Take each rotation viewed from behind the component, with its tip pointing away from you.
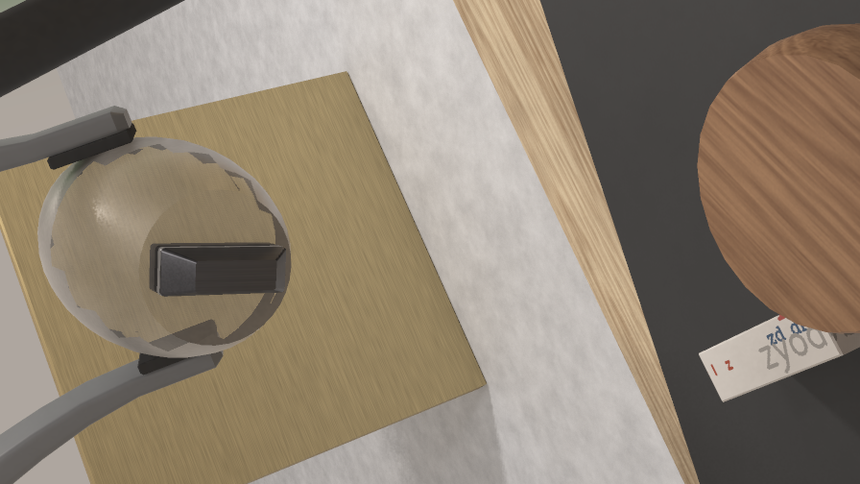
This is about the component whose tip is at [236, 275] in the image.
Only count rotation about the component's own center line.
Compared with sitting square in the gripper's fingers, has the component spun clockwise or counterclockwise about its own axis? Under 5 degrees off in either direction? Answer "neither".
counterclockwise
